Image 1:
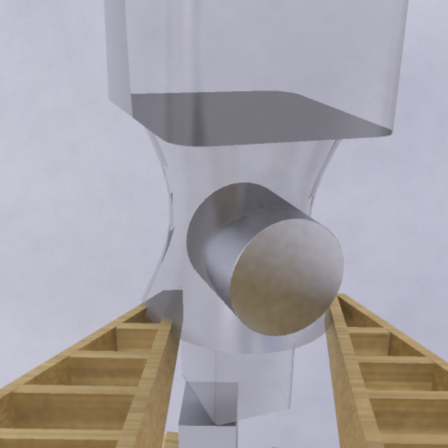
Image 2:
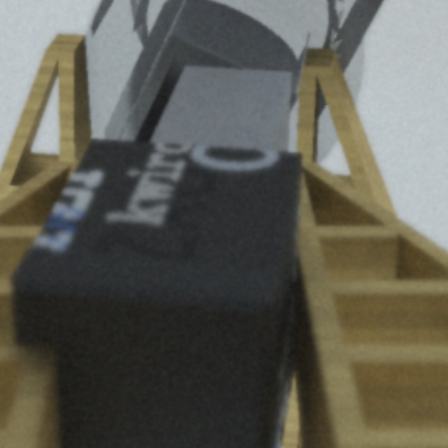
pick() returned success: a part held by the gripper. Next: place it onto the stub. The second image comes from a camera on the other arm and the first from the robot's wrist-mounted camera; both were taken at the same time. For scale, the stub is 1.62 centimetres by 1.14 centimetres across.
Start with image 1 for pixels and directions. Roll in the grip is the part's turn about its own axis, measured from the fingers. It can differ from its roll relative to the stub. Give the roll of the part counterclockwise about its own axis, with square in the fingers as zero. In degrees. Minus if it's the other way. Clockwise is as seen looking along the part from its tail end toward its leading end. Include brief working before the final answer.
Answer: Across its leading end, its midline runs from (196,398) to (270,382)
Square in the fingers, that would run from (194,388) to (273,391)
So it's rolled about 24° counterclockwise
=> 24
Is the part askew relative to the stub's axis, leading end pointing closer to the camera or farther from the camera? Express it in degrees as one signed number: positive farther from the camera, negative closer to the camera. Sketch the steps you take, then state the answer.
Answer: If it were straight, the part would be seen about 57° from end-on
It's seen about 58° from end-on
Its tail end leans 58 - 57 = 1° farther from the camera, so its leading end points closer to the camera
=> -1
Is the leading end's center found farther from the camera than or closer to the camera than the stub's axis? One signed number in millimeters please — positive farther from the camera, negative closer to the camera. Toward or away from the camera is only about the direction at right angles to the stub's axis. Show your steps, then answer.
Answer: Image 1: leading end at (234,390), stub at (209,402)
Image 2: leading end at (197,138), stub at (236,137)
Let g be the gap along the axis, d the offset away from image 1's camera, and s the offset to the right in image 1
s ≈ 5.0 mm
In image 1 it looks 2.4 mm out along the axis: 0.83 g + 0.56 d - 0.01 s = 2.4
In image 2 it looks -1.5 mm out along the axis: 0.43 g + 0.88 d - 0.2 s = -1.5
Solving: g = 5.0 mm, d = -3.0 mm
=> -3.0
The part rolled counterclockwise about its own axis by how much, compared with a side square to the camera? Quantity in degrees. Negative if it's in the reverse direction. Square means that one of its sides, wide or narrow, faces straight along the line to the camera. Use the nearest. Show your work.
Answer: Across its leading end, its midline runs from (196,398) to (270,382)
Square to the camera, that would run from (194,389) to (273,391)
So it's rolled about 23° counterclockwise
=> 23
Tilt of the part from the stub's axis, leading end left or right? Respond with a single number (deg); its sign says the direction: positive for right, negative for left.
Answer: -1
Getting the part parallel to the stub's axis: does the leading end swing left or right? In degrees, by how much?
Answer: right, 1 deg
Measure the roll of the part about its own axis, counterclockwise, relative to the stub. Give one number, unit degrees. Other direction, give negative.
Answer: 24
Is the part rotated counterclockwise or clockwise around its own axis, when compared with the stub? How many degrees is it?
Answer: counterclockwise, 24 deg
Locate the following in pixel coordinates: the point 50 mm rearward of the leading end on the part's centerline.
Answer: (241,144)
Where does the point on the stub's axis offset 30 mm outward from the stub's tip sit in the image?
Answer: (208,270)
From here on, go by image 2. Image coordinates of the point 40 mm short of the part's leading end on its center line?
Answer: (237,18)
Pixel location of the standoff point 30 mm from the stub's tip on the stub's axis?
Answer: (267,43)
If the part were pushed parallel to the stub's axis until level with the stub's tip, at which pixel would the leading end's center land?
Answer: (190,156)
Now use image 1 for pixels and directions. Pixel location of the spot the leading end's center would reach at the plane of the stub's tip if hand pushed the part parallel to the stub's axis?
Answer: (234,410)
